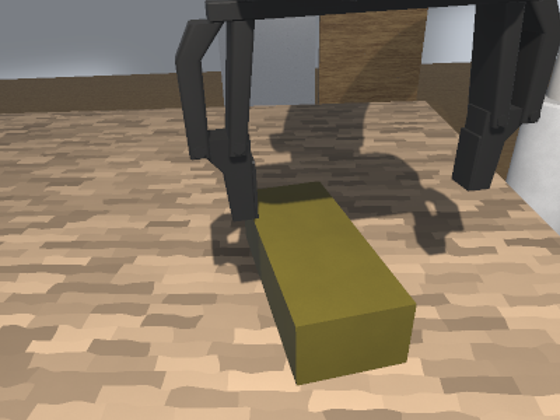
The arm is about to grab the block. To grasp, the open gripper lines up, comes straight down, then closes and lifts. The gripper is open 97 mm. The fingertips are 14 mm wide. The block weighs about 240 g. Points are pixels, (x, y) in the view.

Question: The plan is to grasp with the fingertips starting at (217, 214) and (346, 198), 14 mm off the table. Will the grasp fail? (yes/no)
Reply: yes
